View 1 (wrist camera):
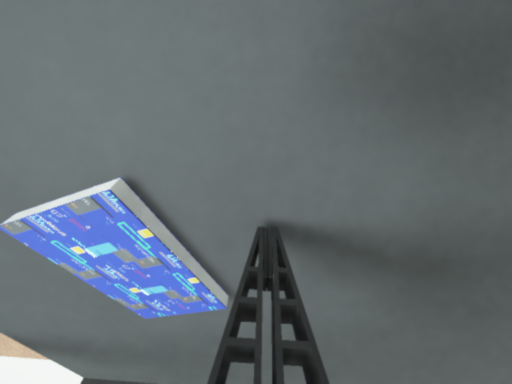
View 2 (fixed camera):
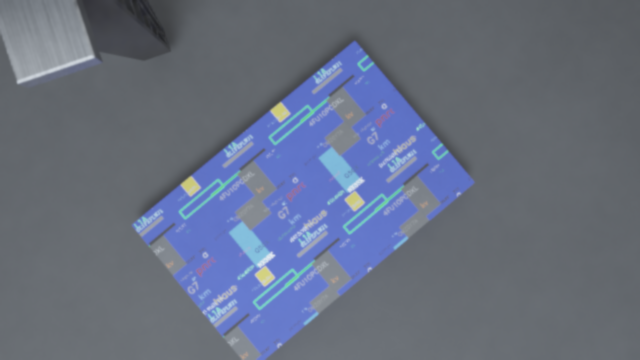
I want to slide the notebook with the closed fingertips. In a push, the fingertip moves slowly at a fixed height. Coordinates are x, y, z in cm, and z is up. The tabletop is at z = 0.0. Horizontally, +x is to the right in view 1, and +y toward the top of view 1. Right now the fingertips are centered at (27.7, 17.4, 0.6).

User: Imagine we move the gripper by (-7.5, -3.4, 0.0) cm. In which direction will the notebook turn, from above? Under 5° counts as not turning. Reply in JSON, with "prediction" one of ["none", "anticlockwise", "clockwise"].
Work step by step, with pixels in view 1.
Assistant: The push goes from (267, 234) to (161, 262).
In view 1, it goes mostly left.
The center of mass is at (136, 267).
The push's line passes through the center of mass.
Pushing left, through the center of mass, slides it with almost no turn.
Answer: {"prediction": "none"}

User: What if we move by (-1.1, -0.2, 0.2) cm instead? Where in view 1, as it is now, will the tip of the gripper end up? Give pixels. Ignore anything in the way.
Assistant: (249, 239)

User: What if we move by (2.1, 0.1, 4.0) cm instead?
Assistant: (314, 304)

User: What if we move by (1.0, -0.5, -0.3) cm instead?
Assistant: (282, 236)

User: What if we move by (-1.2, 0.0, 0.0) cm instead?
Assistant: (247, 234)
